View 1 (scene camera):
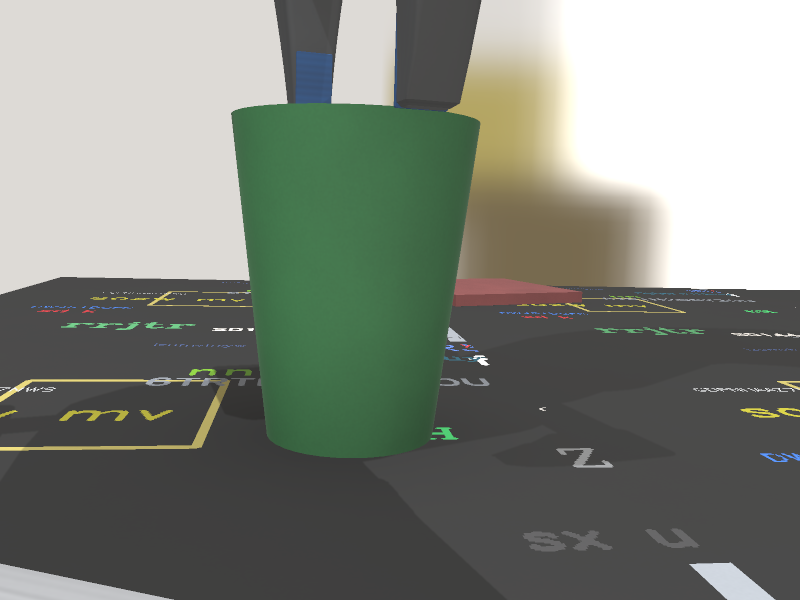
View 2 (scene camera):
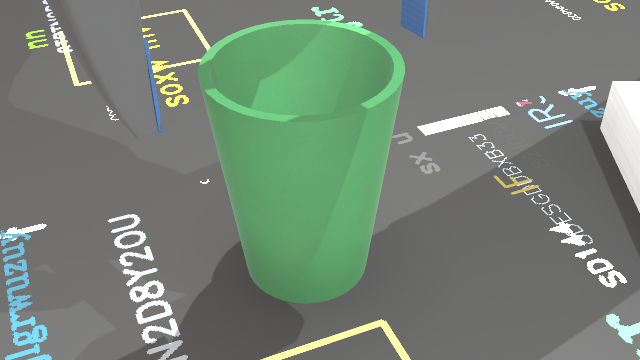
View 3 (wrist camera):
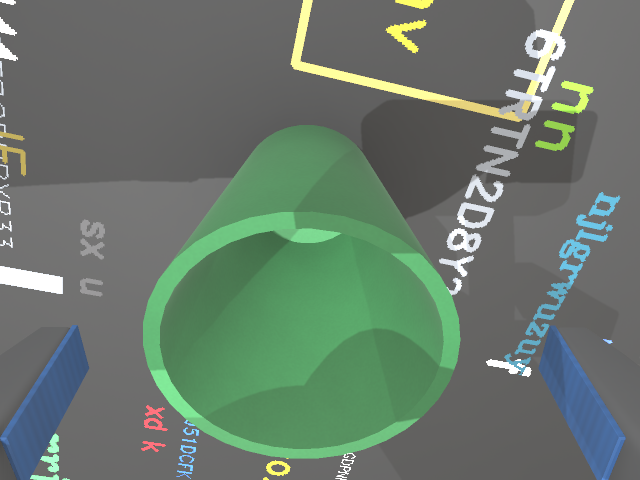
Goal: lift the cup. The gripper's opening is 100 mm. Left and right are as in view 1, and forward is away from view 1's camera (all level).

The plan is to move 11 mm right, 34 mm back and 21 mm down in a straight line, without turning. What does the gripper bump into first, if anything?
The cup
